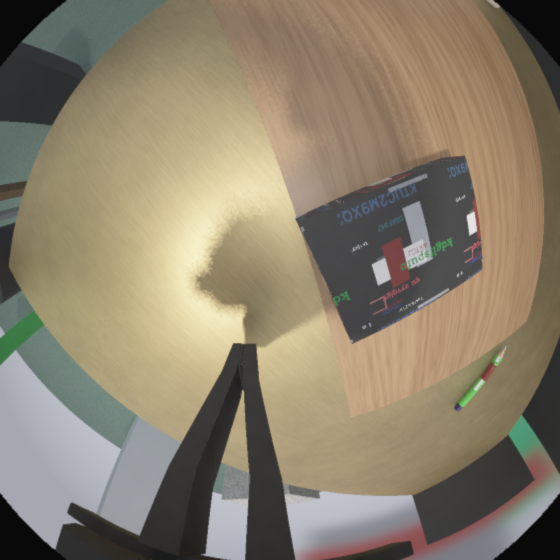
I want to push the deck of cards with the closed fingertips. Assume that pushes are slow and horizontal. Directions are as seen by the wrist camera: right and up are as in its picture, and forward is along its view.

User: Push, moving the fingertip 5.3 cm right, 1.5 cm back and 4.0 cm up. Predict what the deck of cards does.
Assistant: It slides along with almost no turn.
